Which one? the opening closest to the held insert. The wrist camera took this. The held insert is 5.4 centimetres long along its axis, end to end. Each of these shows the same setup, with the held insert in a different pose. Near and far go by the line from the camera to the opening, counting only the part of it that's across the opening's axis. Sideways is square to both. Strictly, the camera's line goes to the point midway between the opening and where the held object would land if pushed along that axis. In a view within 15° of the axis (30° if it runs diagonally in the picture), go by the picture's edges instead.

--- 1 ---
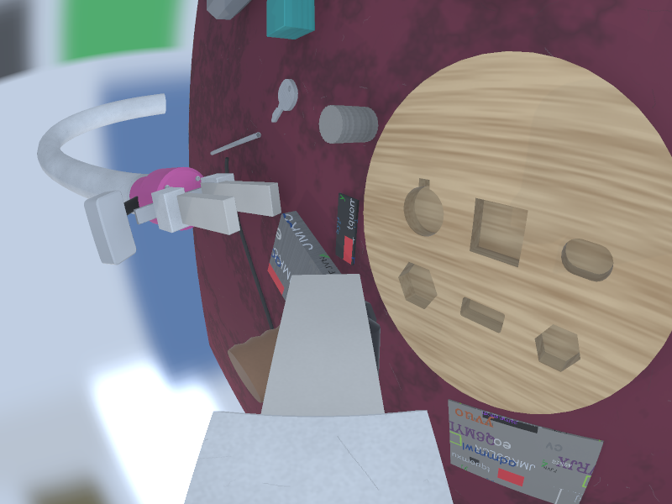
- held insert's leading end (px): x=364, y=312
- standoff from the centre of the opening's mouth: 27.9 mm

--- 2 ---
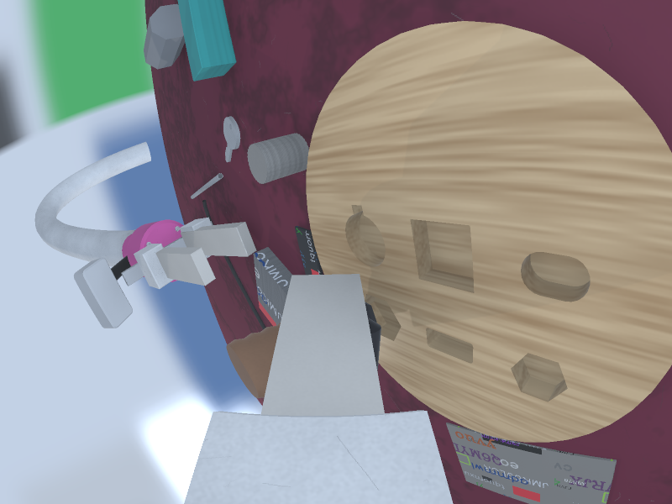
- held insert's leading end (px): x=365, y=314
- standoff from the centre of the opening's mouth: 3.9 mm

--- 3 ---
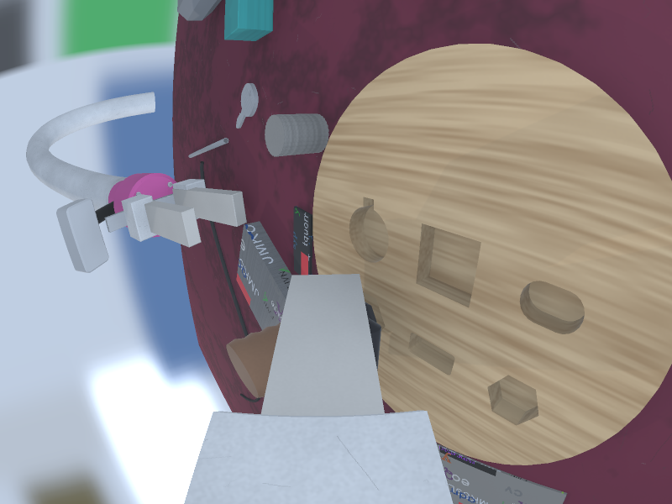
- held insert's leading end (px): x=365, y=314
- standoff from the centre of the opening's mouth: 0.2 mm

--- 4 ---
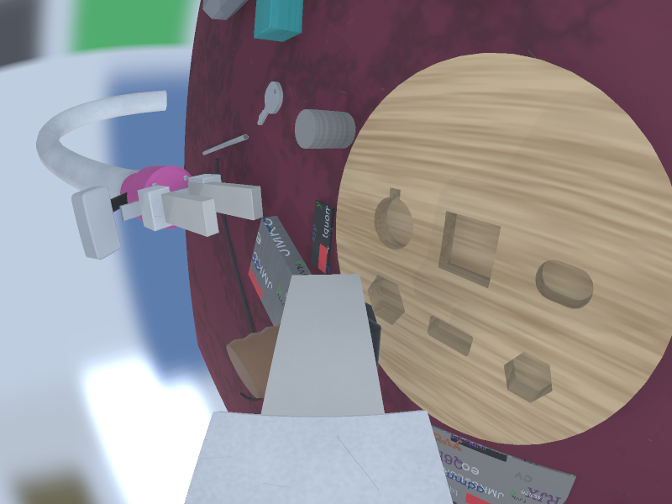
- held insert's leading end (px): x=365, y=314
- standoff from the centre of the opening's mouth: 11.8 mm

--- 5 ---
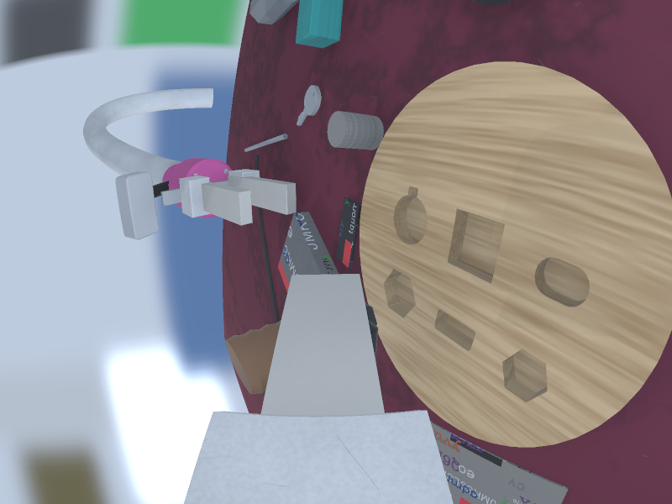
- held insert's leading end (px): x=366, y=315
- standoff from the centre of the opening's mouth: 21.0 mm

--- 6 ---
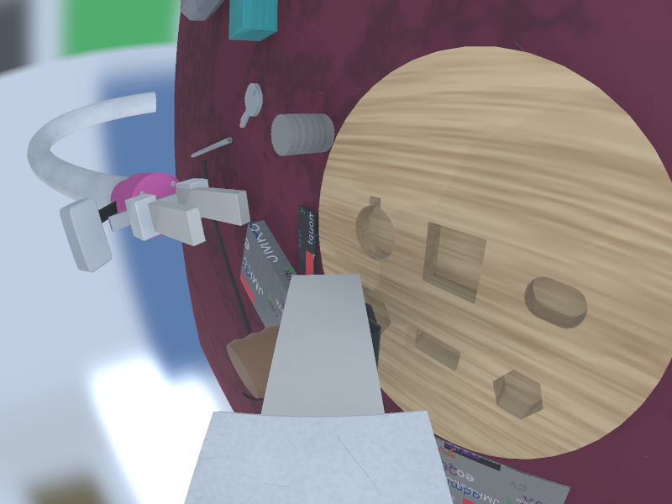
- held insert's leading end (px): x=365, y=314
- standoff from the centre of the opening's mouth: 3.4 mm

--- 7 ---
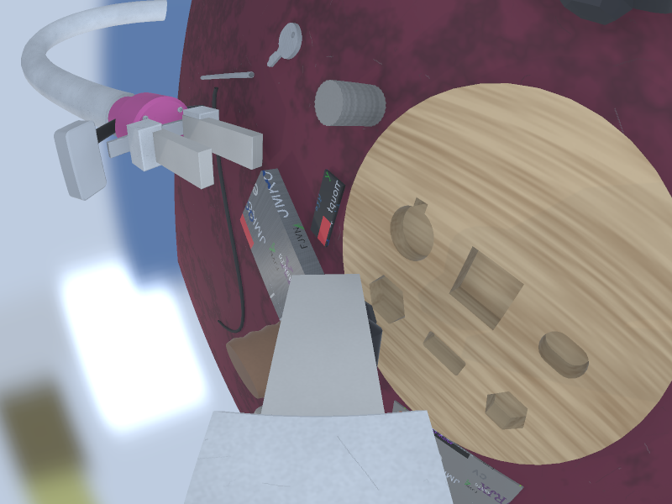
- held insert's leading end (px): x=365, y=313
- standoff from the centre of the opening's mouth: 11.8 mm

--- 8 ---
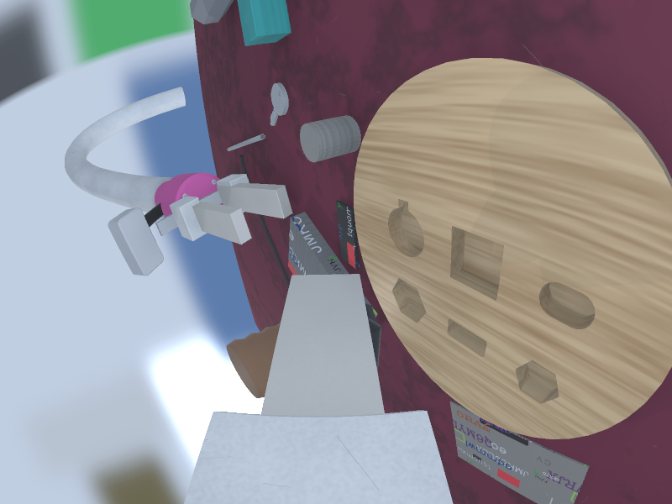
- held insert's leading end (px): x=365, y=314
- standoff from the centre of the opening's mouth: 23.0 mm
